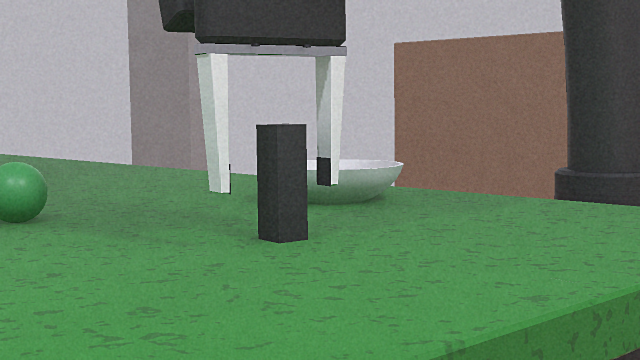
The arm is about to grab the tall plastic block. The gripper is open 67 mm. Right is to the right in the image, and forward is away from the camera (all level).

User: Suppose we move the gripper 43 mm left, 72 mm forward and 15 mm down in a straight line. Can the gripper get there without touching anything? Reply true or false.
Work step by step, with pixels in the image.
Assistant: Path of the gripper's tip: [275, 189] to [216, 200]
Height above the table: 32 mm to 17 mm
Nothing is in the way.
Answer: true
